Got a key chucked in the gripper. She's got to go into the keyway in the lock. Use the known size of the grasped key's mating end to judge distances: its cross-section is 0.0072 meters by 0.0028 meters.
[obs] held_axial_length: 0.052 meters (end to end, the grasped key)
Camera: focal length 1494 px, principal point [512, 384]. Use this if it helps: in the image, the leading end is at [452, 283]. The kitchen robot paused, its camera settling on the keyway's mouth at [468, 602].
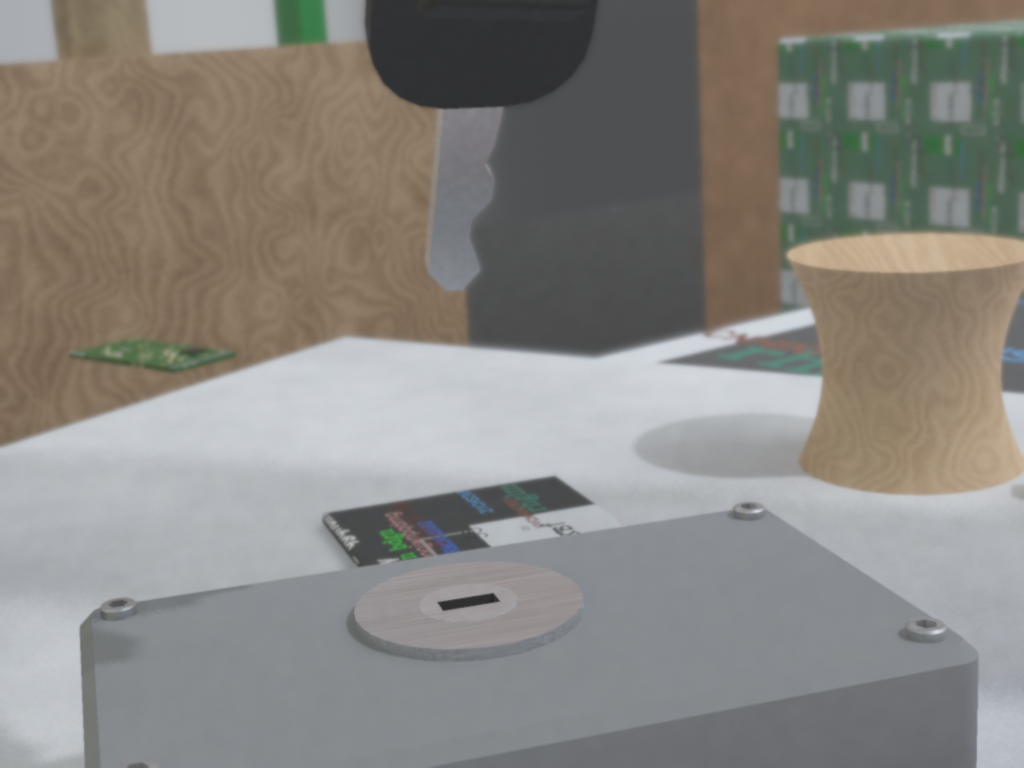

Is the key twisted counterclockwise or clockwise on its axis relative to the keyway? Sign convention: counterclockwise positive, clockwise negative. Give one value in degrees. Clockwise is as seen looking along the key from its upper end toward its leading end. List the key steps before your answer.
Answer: Across its leading end, its midline runs from [444, 283] to [461, 282]
Matched to the keyway, that would run from [444, 284] to [460, 282]
So it's rolled about 2° clockwise
=> -2
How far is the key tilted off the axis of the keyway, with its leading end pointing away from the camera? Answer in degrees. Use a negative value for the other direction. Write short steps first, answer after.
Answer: If it were straight, the key would be seen about 80° from end-on
It's seen about 50° from end-on
Its upper end leans 80 - 50 = 30° towards the camera, so its leading end points away from the camera
=> 30
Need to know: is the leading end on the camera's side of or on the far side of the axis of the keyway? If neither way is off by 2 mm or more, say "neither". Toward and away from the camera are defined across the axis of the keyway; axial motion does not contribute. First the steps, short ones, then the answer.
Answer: Leading end at [452, 283], keyway at [468, 602]
Gap along the axis ≈ 42.9 mm
Pushed straight in, it lands at [473, 601]
Its miss has a component of 0.3 px away from the camera
Scale that way ≈ 2.83 px/mm
Offset = 0.3 / 2.83 = 0.1 mm
=> neither
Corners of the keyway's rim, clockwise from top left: [436, 602], [493, 593], [500, 602], [443, 611]
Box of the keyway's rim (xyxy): [436, 593, 500, 611]
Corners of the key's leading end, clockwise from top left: [442, 276], [458, 275], [463, 289], [446, 290]
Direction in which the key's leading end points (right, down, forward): [-0.11, 0.72, 0.69]
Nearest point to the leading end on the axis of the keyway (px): [447, 283]
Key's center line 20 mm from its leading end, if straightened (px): [442, 122]
